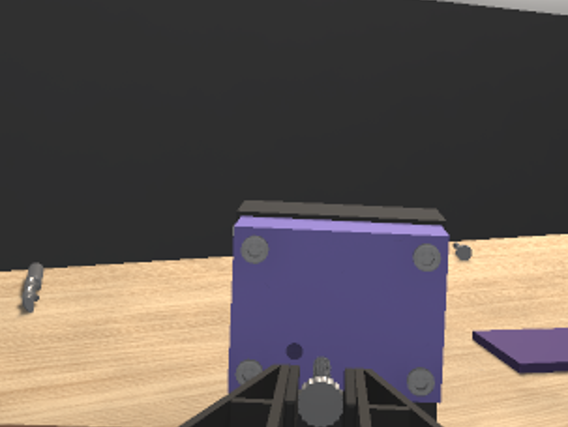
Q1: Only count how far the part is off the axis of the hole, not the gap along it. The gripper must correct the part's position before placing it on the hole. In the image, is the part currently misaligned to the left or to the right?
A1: To the right
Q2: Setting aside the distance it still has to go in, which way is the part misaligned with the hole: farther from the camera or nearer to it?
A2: Nearer
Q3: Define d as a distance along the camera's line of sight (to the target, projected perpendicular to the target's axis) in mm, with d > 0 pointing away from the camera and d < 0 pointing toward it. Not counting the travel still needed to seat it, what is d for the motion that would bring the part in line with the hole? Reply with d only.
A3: 3.4
